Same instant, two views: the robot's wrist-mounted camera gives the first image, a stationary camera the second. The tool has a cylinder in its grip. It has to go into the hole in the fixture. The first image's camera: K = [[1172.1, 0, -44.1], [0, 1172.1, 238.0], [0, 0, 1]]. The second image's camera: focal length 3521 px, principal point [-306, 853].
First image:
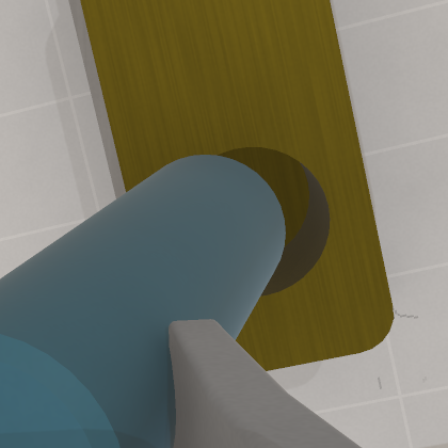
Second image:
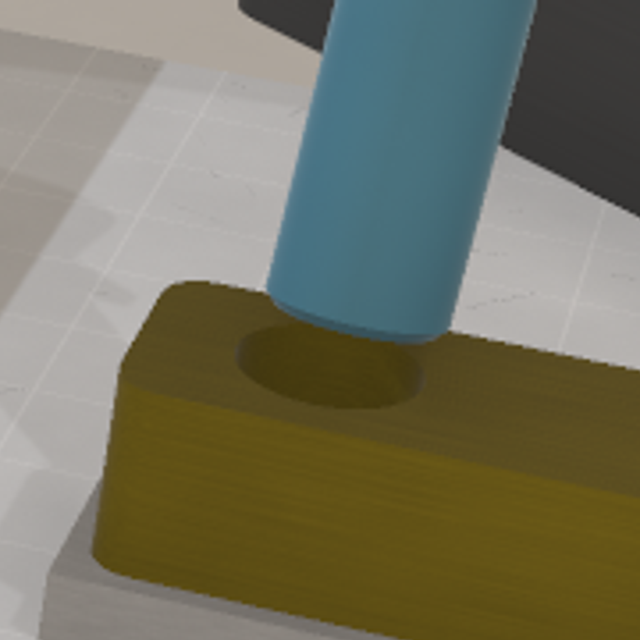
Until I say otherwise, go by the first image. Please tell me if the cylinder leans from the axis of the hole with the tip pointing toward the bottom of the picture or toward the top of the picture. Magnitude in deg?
1 degree up
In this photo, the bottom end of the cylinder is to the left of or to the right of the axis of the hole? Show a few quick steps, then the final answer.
Tip at [207, 229], hole at [250, 222]
Gap along the axis ≈ 5.2 mm
Pushed straight in, it lands at [206, 224]
Its miss has a component of 43.8 px to the left
Scale that way ≈ 4.94 px/mm
Offset = 43.8 / 4.94 = 8.9 mm
Answer: Left
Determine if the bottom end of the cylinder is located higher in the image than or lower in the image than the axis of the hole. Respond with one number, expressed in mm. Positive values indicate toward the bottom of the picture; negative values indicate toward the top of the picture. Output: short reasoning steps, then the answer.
Tip at [207, 229], hole at [250, 222]
Gap along the axis ≈ 5.2 mm
Pushed straight in, it lands at [206, 224]
Its miss has a component of 2.8 px toward the bottom of the picture
Scale that way ≈ 4.75 px/mm
Offset = 2.8 / 4.75 = 0.6 mm
Answer: 0.6
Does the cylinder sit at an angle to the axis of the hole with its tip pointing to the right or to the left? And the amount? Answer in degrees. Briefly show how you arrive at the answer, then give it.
Tip at [207, 229]
50 mm back along its center line: [153, 288]
If it were straight, that would be at [222, 286]
The difference has a component of 68.7 px to the left
At about 6.22 px/mm, that's 68.7 / 6.22 = 11.0 mm
Its back end leans asin(11.0 / 50) = 13° that way, so its tip points to the right
Answer: 13 degrees right
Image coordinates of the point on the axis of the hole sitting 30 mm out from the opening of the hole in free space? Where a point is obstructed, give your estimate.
[264, 252]
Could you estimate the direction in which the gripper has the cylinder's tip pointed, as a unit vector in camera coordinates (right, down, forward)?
[0.38, -0.20, 0.90]
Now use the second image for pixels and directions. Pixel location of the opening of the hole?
[329, 365]
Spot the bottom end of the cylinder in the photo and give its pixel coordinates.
[354, 318]
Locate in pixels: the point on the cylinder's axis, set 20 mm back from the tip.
[384, 200]
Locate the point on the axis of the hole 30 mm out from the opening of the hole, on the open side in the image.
[362, 196]
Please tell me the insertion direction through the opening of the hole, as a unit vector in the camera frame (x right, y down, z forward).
[-0.07, 0.83, 0.56]
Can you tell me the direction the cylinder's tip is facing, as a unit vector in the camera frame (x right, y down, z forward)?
[-0.18, 0.91, 0.38]
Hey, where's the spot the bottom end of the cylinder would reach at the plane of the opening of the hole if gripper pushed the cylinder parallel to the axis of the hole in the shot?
[349, 347]
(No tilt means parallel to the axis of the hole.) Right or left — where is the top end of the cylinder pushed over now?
It is pushed over to the right.
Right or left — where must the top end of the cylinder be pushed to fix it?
It must be pushed to the left.
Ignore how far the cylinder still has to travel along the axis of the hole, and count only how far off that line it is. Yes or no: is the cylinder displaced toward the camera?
No
